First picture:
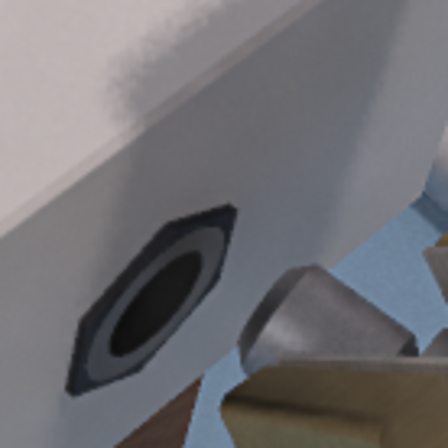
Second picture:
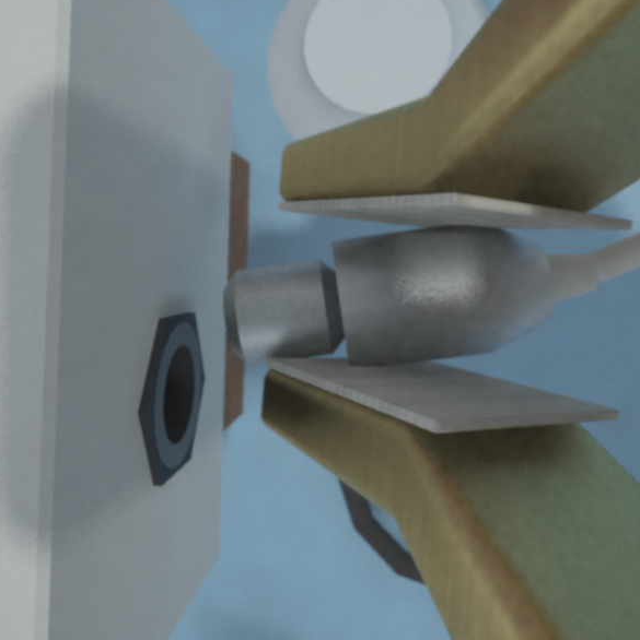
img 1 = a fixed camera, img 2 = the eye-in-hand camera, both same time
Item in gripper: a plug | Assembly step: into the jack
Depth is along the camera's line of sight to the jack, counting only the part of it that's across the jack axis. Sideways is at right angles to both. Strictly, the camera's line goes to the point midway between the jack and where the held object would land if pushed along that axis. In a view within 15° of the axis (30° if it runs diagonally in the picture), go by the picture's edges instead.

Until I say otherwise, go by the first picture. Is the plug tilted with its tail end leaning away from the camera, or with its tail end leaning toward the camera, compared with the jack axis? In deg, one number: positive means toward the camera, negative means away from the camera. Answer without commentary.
-9.4
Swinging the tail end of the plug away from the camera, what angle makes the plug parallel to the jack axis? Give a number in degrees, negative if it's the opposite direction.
-9.4
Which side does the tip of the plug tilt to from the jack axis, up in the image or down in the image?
down
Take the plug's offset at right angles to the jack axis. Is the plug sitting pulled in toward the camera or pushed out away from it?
Pushed out away from the camera, 7.4 mm.
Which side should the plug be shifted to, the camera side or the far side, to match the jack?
The camera side, 7.4 mm.
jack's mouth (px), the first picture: [156, 303]
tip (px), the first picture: [264, 306]
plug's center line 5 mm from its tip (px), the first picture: [309, 339]
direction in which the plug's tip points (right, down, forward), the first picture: [-0.77, -0.54, 0.33]
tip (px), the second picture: [230, 319]
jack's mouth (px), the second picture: [179, 393]
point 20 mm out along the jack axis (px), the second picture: [342, 405]
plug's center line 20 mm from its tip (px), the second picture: [389, 298]
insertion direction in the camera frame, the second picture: [-0.98, -0.02, 0.21]
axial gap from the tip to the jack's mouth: 5.4 mm
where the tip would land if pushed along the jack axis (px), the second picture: [189, 317]
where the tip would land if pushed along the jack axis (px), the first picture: [220, 268]
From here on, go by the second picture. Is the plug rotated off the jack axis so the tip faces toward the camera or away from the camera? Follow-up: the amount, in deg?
3.8 deg toward
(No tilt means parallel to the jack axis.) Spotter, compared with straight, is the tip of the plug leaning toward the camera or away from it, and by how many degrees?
Toward the camera, 3.8°
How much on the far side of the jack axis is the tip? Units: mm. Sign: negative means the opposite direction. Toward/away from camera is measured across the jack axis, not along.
+1.6
